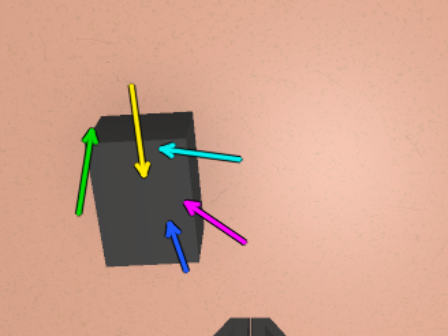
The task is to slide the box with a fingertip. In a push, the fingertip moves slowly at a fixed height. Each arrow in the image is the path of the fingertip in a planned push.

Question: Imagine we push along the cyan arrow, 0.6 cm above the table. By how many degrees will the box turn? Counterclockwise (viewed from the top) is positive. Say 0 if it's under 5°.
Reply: 38
